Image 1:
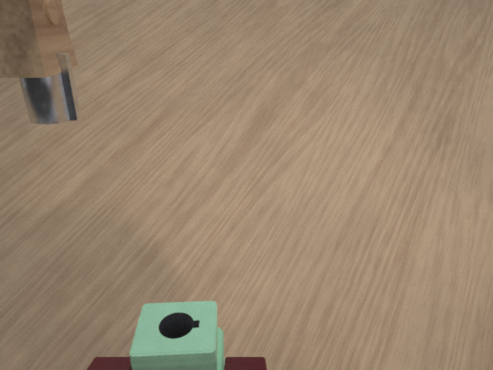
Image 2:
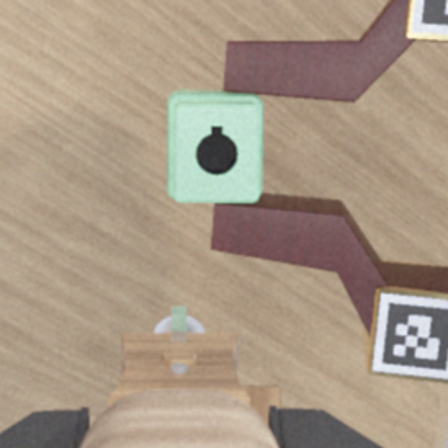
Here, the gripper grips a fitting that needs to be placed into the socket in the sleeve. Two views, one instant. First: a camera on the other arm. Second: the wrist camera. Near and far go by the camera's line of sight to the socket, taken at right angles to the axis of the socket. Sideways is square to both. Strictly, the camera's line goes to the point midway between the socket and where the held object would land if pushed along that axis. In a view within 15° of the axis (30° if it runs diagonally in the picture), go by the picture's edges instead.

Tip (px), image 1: (51, 119)
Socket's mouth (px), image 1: (176, 324)
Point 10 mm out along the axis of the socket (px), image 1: (172, 289)
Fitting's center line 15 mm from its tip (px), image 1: (33, 32)
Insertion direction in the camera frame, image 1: [-0.01, 0.91, 0.41]
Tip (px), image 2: (179, 340)
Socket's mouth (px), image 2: (216, 154)
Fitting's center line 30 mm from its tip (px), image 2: (179, 427)
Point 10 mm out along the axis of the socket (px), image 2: (219, 160)
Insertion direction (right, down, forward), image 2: [-0.03, -0.18, 0.98]
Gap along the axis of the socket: 45.0 mm
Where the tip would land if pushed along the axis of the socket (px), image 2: (179, 265)
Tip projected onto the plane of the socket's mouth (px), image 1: (92, 307)
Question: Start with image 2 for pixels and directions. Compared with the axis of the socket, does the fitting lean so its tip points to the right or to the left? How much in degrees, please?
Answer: 0.0°
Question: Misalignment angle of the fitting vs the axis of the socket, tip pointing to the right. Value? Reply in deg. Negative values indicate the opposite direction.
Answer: 0.0
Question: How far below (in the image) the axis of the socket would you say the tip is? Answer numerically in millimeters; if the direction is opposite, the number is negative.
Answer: 20.3
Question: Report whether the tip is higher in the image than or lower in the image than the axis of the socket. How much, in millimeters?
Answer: Lower, 20.3 mm
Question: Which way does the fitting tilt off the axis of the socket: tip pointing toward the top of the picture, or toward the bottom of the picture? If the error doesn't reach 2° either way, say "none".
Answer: none
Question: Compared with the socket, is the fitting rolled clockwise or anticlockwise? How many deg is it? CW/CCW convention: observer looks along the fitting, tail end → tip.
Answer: 0.0°
